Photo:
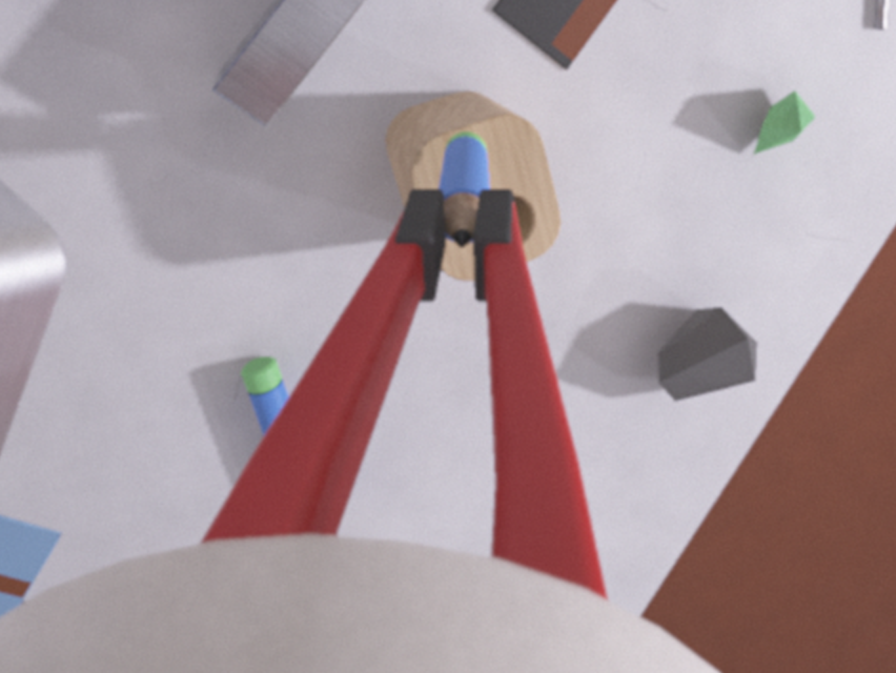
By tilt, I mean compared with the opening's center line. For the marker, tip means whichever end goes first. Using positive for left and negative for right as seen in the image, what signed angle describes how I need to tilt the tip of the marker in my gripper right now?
14.5°
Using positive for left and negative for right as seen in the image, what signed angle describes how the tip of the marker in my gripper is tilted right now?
-14.5°
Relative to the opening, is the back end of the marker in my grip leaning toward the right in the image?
No
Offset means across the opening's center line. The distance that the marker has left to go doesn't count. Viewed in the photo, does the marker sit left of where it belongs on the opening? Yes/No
Yes
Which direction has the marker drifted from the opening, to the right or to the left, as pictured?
It has drifted to the left.
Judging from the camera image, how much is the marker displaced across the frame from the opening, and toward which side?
14.8 mm toward the left
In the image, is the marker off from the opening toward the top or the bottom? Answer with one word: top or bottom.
top
